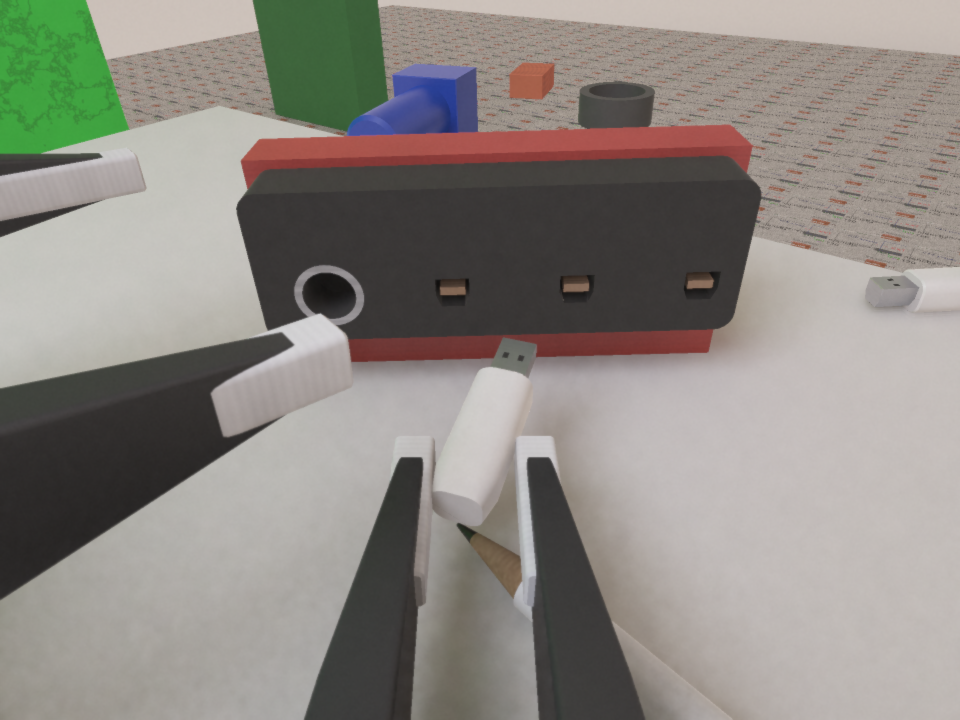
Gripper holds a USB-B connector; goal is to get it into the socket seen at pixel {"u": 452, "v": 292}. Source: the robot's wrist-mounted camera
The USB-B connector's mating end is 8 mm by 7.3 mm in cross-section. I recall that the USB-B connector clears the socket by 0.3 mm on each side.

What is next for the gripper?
Tilt the USB-B connector's rear end 18° to the right and 9° nearer to the camera, pivoting on its tip. Shift the USB-B connector 16.0 mm to the left and 4.4 mm nearer to the camera. Then guide it straight in.
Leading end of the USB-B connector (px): [519, 351]
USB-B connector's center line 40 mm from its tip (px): [464, 489]
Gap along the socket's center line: 20.6 mm
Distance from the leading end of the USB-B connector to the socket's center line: 16.6 mm
